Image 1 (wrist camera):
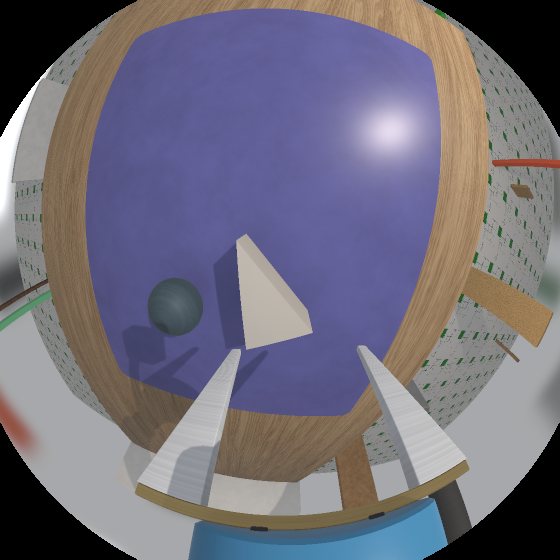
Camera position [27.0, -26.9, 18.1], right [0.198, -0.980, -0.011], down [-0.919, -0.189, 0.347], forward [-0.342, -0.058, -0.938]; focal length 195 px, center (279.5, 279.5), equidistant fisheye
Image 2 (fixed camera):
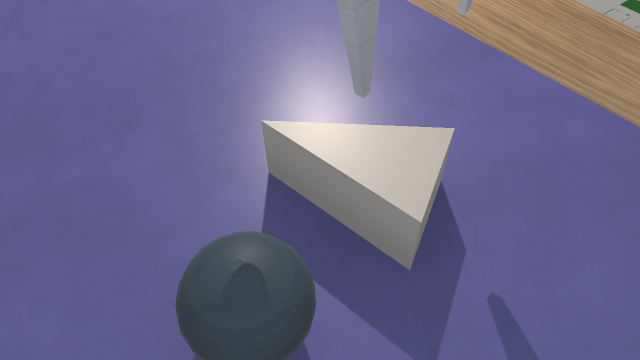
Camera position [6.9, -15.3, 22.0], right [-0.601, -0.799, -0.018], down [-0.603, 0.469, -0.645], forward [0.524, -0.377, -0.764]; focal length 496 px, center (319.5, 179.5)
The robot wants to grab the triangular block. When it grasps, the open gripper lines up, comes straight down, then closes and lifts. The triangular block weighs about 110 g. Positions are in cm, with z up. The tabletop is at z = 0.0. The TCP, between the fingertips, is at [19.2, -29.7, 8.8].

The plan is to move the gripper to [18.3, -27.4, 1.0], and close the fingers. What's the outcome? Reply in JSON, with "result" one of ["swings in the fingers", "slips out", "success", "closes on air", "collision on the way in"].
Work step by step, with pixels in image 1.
Open fingertips: [232, 301] and [306, 301]
Their height above the table: 1.0 cm
Way in: clear.
The fingers overlap it by 3.1 cm from their tips.
Width at the pads: 4.8 cm
Once gripped, the pads press on it about 20° from head-on.
Weight: about 110 g
Center of mass: [267, 302], 0.6 cm horizontally from the middle of where it's gripped
The pads can hold that.
Answer: {"result": "success"}

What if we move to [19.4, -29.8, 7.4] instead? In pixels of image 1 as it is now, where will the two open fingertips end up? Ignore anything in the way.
[247, 336] and [353, 334]

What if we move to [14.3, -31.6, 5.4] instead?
[263, 370] and [343, 366]

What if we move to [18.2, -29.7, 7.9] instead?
[241, 352] and [347, 350]

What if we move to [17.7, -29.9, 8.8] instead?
[242, 368] and [351, 365]
